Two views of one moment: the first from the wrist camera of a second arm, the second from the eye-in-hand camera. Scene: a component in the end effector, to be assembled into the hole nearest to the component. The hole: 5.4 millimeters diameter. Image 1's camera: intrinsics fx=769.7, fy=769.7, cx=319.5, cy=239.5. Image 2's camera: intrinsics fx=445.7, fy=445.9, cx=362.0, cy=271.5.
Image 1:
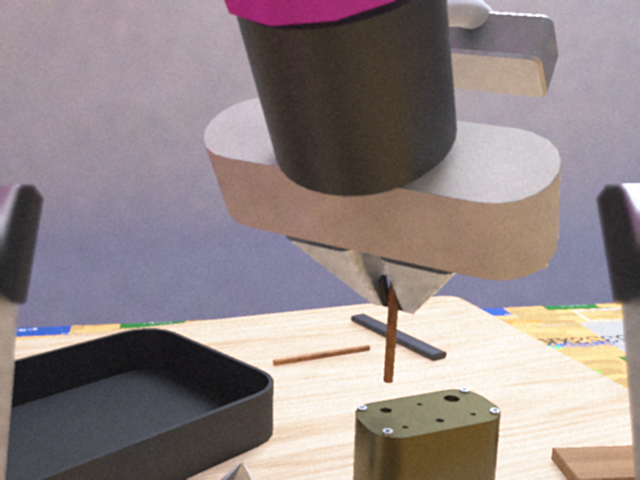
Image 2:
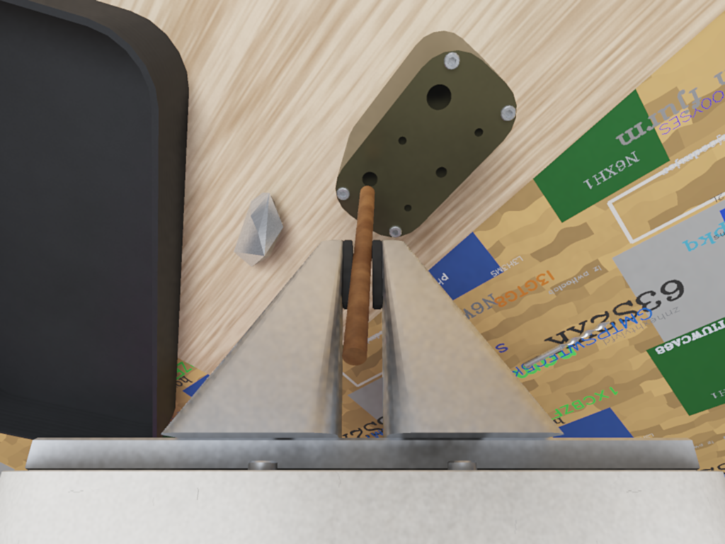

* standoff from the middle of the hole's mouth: 13.2 mm
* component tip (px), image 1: [388, 381]
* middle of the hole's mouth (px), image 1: [386, 410]
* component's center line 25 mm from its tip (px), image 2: [364, 232]
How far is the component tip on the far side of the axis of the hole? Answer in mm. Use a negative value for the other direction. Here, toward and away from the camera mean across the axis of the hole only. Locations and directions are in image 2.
-1.0
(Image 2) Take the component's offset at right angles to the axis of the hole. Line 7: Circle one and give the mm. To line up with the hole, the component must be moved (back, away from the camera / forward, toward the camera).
Back, away from the camera, 1.0 mm
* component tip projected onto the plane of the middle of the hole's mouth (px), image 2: [369, 176]
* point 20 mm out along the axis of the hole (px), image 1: [388, 367]
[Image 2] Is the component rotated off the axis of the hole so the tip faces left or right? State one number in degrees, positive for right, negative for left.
-1
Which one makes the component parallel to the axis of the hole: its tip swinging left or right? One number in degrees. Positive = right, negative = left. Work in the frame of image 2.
+1
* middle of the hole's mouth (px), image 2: [369, 179]
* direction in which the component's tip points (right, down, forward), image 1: [-0.04, 0.97, 0.24]
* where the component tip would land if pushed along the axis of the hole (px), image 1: [386, 409]
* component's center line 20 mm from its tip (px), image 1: [391, 338]
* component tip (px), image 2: [367, 192]
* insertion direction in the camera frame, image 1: [-0.02, 0.97, 0.23]
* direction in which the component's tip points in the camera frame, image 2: [0.04, -0.57, 0.82]
